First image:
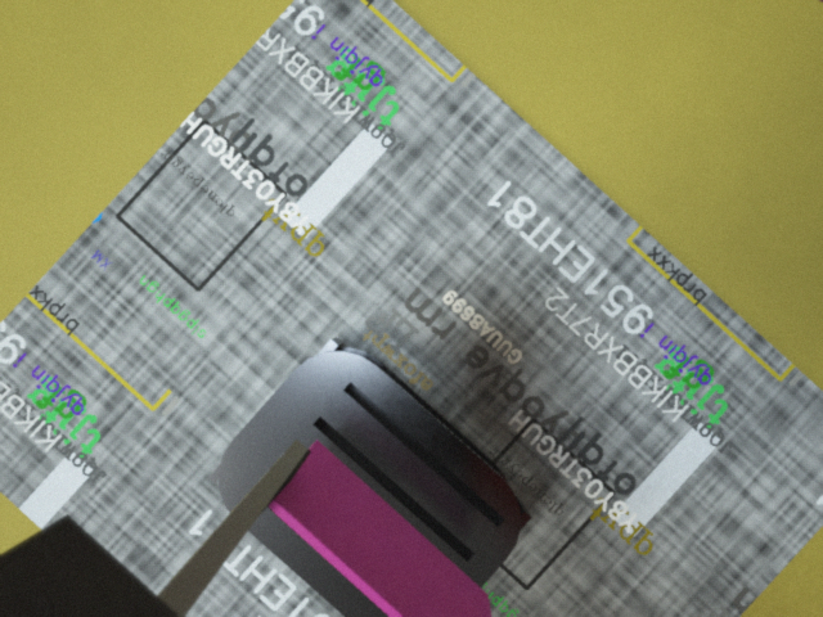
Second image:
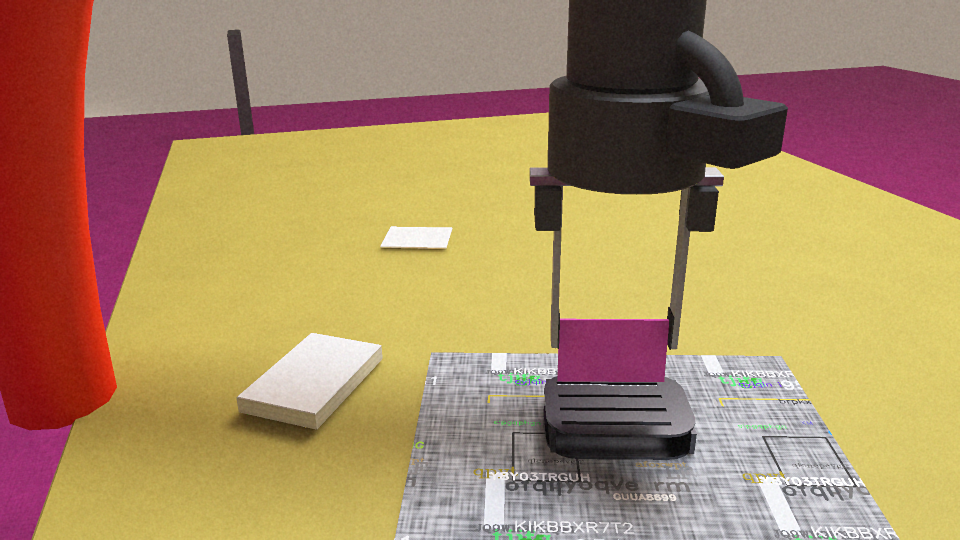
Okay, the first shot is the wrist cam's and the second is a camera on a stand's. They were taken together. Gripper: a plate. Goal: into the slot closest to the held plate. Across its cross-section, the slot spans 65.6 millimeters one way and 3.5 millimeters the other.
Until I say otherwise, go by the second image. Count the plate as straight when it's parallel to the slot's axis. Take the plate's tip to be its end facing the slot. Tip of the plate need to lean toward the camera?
No

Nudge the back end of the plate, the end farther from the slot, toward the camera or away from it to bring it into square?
Toward the camera

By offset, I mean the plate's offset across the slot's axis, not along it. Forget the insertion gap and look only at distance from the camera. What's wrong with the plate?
Too close to the camera.

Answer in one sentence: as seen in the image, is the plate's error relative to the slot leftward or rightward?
Its error is leftward.

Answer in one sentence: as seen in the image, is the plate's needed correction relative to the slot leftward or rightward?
Its needed correction is rightward.
